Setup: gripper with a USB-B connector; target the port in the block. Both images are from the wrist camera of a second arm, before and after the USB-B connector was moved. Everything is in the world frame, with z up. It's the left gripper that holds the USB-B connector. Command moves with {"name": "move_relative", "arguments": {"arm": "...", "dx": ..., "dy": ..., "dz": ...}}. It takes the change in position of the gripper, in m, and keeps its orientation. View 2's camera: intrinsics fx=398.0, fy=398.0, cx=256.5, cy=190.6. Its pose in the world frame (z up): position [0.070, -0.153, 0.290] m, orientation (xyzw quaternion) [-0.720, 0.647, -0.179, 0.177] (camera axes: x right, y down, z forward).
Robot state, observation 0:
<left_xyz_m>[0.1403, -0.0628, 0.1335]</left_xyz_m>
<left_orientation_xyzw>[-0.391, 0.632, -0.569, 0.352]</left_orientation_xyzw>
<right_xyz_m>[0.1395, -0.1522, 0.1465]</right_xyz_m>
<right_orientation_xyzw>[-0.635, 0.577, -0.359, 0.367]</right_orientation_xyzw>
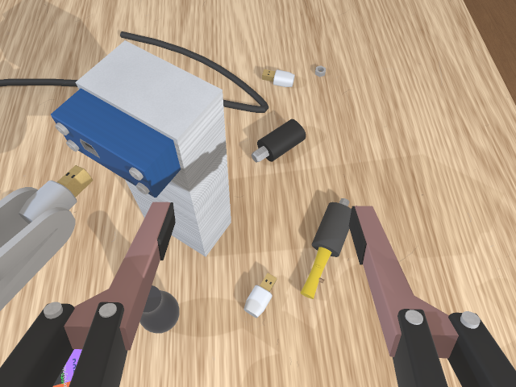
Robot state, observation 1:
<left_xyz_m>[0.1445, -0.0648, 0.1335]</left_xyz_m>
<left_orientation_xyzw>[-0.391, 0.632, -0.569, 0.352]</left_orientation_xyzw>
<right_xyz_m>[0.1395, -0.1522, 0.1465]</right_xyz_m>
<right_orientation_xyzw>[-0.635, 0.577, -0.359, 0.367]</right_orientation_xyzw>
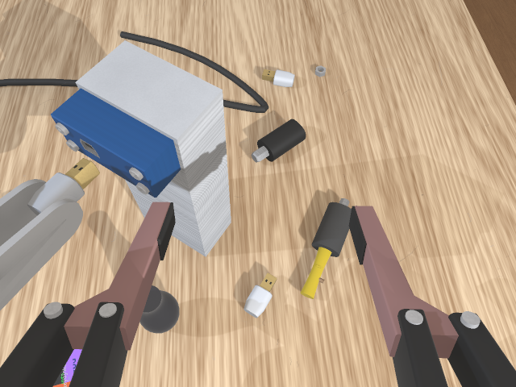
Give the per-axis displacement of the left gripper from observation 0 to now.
[0.0042, -0.0020, 0.0000]

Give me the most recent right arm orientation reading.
[-0.635, 0.577, -0.359, 0.367]
